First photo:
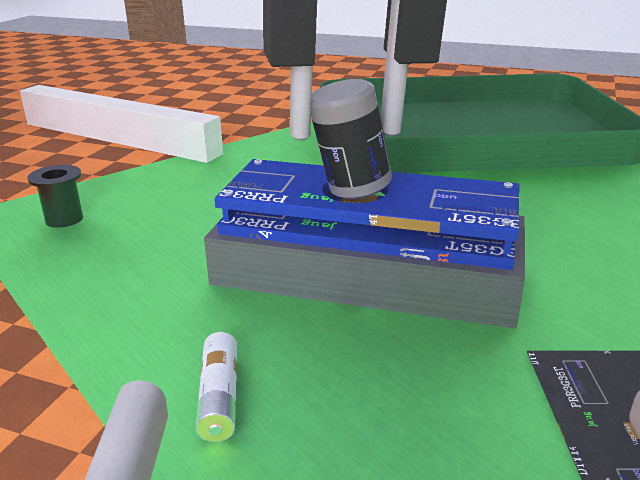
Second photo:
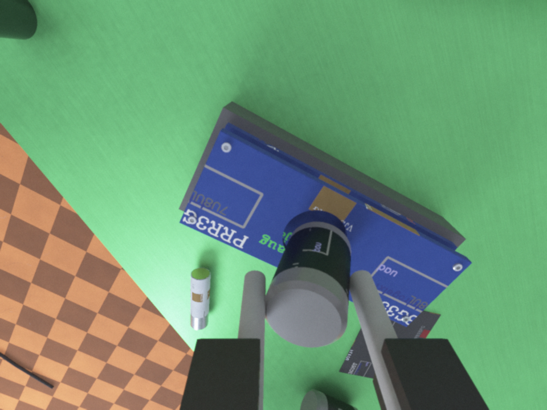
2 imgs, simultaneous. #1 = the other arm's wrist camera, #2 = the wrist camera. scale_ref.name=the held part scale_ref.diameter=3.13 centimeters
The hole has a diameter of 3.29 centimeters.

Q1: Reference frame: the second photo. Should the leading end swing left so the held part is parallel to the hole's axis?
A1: Yes
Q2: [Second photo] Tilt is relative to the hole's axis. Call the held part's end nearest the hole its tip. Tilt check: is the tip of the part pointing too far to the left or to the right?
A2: right
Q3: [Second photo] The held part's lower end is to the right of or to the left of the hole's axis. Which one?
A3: Right
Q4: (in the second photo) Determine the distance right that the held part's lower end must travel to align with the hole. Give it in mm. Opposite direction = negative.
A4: -1.6
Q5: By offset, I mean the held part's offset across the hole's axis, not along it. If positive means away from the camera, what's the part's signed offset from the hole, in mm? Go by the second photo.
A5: +3.5 mm
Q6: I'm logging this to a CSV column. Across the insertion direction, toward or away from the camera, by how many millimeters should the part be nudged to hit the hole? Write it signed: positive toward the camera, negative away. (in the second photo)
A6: 3.5
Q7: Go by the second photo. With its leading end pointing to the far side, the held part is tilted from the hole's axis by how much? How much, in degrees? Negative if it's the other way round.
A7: 3
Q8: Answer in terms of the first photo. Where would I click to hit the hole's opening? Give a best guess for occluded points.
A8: (355, 189)
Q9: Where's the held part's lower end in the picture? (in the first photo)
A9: (361, 185)
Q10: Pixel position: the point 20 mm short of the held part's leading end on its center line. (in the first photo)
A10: (353, 148)
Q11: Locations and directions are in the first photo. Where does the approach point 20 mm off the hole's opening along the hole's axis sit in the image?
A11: (355, 151)
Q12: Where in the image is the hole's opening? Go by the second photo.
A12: (314, 238)
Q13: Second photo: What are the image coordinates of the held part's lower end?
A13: (319, 247)
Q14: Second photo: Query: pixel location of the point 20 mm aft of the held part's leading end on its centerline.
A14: (313, 270)
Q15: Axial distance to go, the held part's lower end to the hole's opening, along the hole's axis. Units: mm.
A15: 3.2 mm
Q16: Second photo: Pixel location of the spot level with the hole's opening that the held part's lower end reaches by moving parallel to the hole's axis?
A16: (318, 244)
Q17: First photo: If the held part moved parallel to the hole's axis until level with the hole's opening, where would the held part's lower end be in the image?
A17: (361, 191)
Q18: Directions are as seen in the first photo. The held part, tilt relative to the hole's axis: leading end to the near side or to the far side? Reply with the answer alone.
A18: Far side
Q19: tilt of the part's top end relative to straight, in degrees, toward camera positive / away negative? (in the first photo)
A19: +3°
